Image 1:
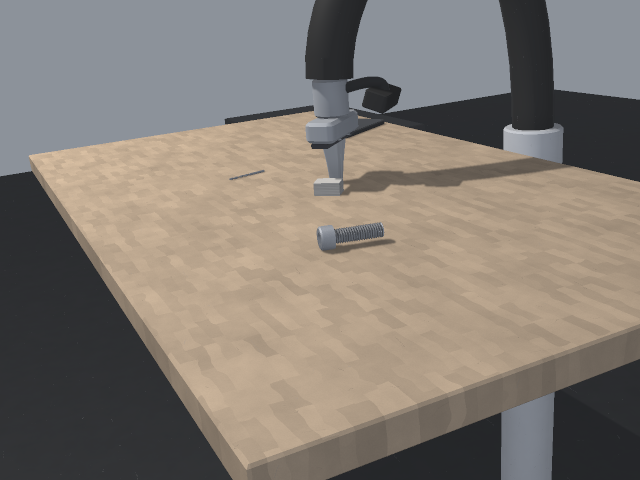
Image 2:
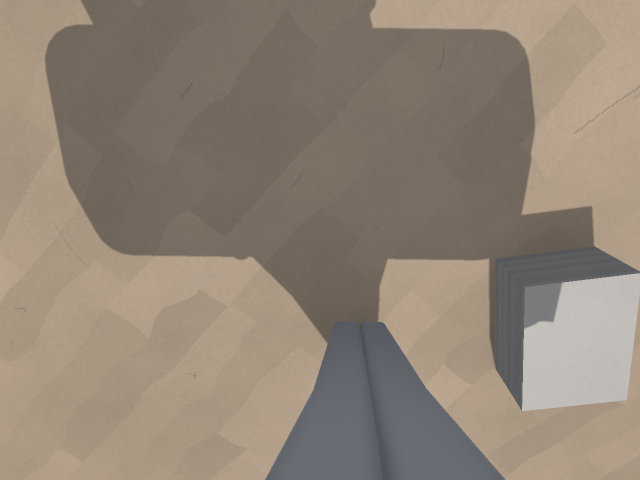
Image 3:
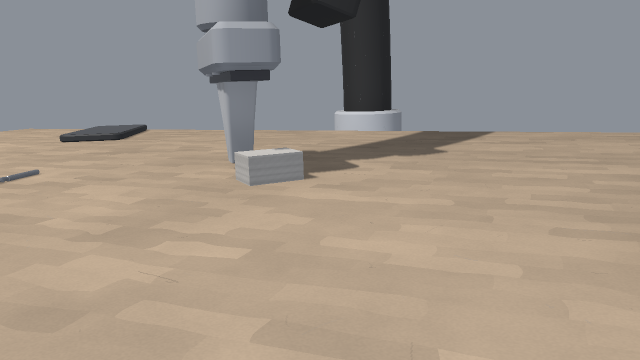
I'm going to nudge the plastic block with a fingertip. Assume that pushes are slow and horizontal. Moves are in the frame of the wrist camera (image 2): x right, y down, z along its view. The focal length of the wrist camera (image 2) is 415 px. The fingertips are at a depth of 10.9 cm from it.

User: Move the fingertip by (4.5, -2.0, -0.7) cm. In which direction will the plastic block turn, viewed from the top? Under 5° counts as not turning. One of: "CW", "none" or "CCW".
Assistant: CW
